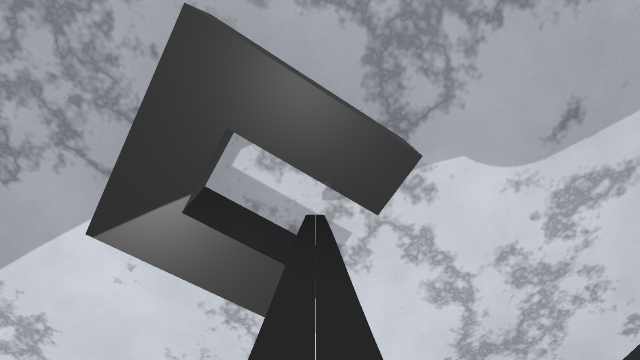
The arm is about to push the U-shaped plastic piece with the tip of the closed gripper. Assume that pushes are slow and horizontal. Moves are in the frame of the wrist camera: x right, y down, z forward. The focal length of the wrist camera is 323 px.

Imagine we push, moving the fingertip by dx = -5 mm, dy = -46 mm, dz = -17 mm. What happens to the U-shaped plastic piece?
It slides, and turns counterclockwise by about 25° (seen from above).

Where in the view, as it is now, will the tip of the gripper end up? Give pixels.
[303, 108]
